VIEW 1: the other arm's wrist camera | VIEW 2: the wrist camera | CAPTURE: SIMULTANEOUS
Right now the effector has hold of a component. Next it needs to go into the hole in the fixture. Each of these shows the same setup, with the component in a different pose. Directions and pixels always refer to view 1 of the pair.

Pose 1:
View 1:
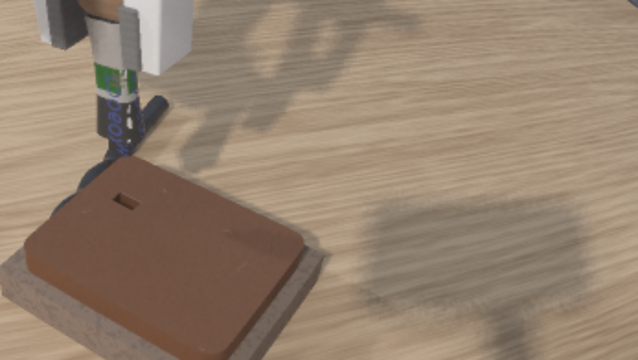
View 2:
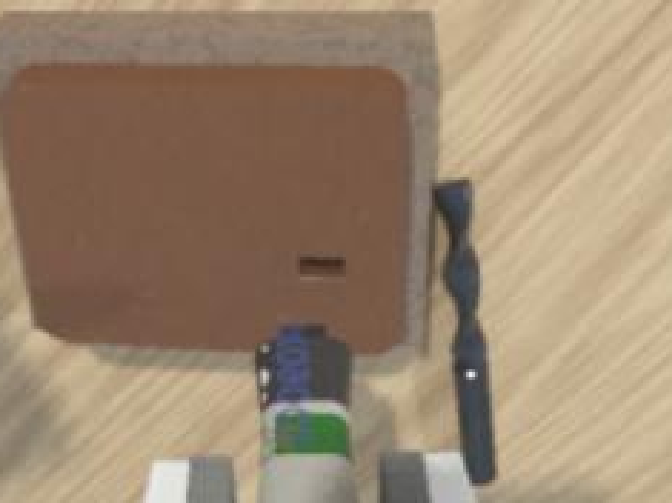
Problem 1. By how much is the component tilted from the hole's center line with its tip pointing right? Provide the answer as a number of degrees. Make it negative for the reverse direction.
4
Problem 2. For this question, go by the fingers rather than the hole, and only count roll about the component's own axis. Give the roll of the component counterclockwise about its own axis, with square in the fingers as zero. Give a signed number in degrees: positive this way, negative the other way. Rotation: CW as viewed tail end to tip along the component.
0
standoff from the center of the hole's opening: 25.0 mm

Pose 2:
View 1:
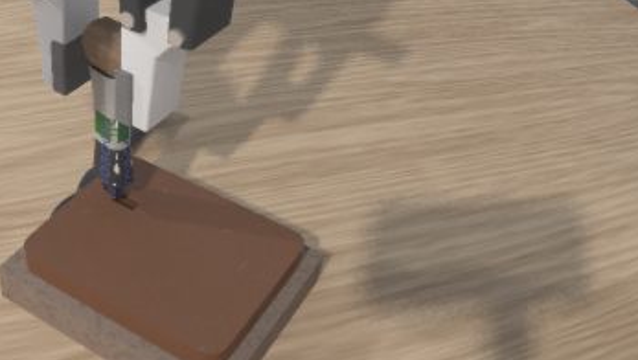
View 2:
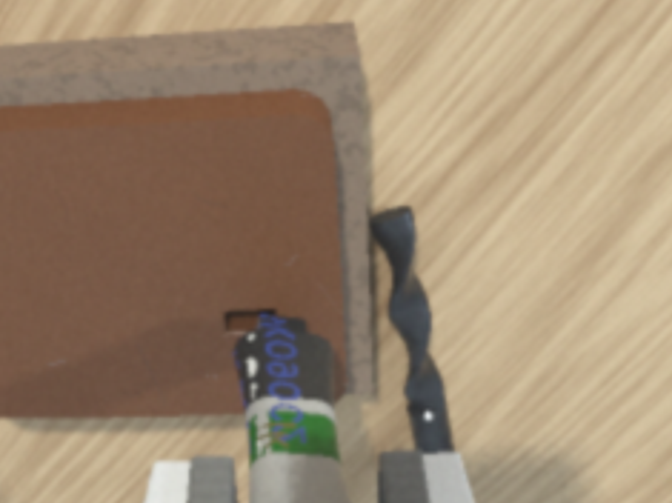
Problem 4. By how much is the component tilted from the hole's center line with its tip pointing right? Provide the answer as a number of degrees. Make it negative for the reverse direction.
1
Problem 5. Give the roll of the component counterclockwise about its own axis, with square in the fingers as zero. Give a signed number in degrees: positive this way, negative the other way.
-14
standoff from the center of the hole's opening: 1.8 mm
